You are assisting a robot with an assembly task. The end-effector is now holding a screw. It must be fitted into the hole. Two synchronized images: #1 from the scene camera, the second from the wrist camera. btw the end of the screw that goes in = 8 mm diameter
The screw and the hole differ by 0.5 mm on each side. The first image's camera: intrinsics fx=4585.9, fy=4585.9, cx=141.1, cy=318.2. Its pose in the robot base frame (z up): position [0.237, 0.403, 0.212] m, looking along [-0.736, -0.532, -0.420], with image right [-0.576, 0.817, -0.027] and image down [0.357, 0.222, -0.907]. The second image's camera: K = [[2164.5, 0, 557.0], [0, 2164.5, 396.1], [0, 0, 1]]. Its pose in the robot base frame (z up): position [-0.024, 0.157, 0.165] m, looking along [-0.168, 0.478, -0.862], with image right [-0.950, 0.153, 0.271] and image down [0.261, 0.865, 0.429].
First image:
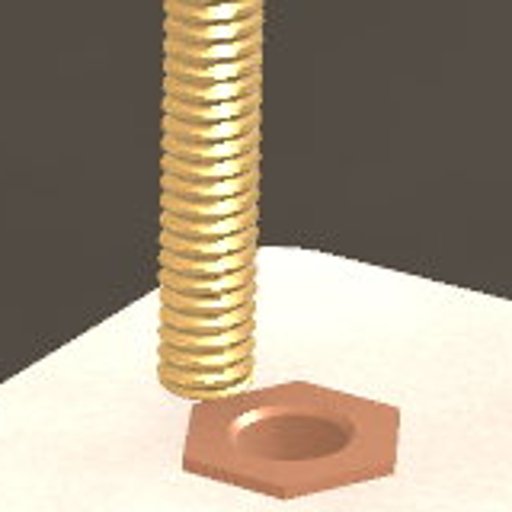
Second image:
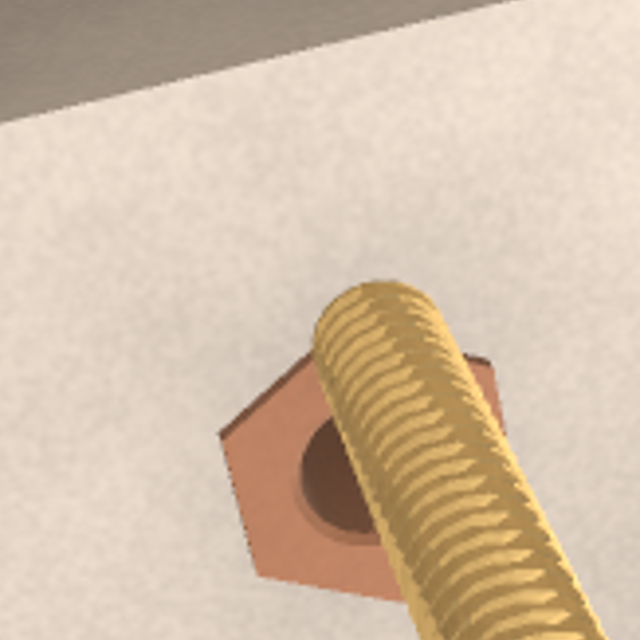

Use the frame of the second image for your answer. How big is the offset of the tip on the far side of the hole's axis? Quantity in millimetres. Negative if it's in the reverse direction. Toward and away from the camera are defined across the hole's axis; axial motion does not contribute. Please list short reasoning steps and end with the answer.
The second image: tip at [376, 338], hole at [374, 473]
The first image: tip at [205, 380], hole at [291, 432]
Let g be the gap along the axis, d the offset away from the second image's camera, and s the offset to the right in the second image
s ≈ 3.4 mm
In the second image it looks -7.1 mm out along the axis: 0.5 g + 0.87 d - 0.02 s = -7.1
In the first image it looks 4.3 mm out along the axis: 0.9 g - 0.18 d + 0.41 s = 4.3
Solving: g = 1.4 mm, d = -8.9 mm
=> -8.9
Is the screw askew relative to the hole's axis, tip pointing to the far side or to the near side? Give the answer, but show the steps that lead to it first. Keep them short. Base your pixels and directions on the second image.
If it were straight, the screw would be seen about 27° from end-on
It's seen about 30° from end-on
Its back end leans 30 - 27 = 3° to the far side, so its tip points to the near side
=> near side
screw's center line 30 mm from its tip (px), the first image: [213, 37]
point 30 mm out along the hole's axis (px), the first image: [286, 80]
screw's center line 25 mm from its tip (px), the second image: [482, 574]
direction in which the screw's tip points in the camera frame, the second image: [-0.27, -0.48, 0.84]
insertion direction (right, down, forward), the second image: [-0.27, -0.43, 0.86]
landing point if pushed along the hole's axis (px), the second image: [371, 328]
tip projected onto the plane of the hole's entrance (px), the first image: [205, 396]
